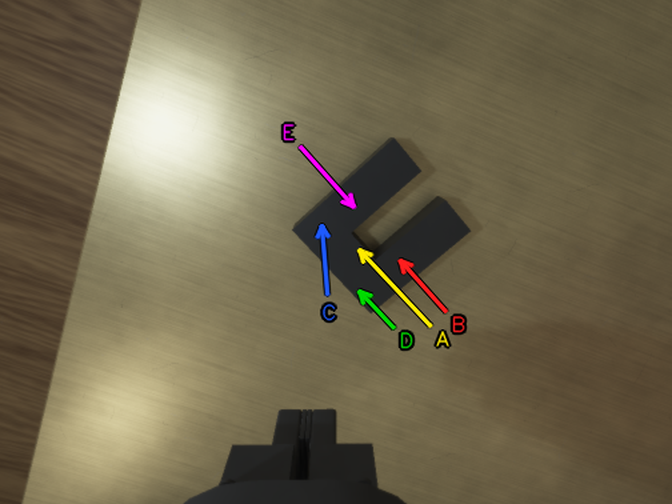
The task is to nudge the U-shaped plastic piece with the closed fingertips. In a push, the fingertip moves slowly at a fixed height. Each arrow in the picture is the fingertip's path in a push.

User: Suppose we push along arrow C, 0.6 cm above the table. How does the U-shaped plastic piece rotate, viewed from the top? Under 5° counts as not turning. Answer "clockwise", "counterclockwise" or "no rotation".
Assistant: clockwise
